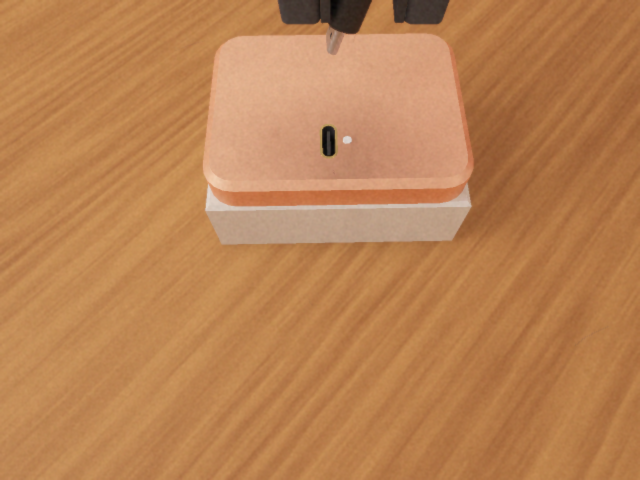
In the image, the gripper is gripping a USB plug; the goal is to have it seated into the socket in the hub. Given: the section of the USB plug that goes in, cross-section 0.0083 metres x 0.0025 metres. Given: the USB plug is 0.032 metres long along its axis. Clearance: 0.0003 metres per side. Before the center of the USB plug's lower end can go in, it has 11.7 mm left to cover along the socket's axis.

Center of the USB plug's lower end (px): (331, 44)
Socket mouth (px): (328, 140)
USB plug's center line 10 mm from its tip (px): (346, 4)
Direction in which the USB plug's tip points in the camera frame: [-0.32, 0.54, 0.78]
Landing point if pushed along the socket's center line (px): (330, 81)
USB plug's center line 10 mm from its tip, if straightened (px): (331, 6)
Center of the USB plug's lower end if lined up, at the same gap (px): (328, 107)

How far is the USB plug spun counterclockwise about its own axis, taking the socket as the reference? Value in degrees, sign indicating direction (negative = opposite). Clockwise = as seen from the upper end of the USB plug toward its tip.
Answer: -1

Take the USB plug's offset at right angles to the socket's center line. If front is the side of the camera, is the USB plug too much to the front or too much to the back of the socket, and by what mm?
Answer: Too much to the back, 18.2 mm.

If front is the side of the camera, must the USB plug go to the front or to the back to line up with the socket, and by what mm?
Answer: To the front, 18.2 mm.

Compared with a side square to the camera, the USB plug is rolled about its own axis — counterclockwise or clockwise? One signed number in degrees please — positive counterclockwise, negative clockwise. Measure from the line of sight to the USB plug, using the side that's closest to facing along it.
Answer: 14

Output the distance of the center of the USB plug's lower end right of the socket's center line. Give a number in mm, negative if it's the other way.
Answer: 0.3

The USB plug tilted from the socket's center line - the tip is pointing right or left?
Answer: Left

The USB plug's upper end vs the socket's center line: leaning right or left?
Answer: Right

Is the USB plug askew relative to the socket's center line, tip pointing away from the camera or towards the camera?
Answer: Towards

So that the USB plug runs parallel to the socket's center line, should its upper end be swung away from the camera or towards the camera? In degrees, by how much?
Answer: Towards, 10°
